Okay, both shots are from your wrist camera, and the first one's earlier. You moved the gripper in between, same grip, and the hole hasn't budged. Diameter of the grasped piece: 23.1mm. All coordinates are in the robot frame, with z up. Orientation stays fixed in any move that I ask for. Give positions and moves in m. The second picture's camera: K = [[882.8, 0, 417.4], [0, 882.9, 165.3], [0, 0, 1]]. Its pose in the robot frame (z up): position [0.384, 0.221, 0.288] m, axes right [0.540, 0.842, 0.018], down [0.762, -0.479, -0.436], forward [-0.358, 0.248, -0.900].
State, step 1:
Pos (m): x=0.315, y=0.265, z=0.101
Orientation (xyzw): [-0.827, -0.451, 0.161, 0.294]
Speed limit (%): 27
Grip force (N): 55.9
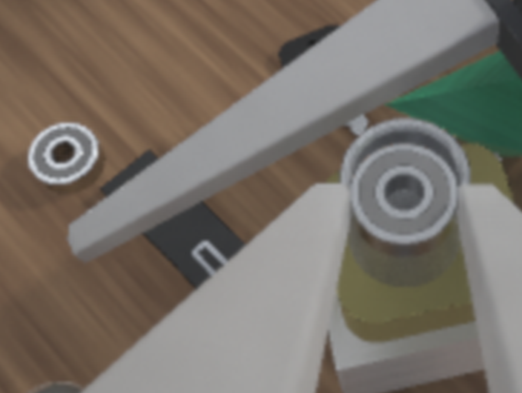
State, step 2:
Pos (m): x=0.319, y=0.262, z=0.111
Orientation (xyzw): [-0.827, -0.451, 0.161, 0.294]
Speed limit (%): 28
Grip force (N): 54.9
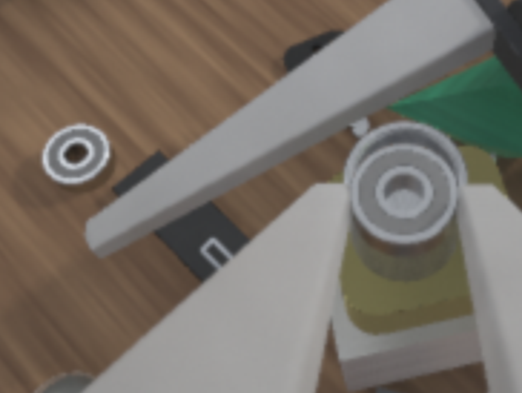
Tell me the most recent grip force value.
54.9 N
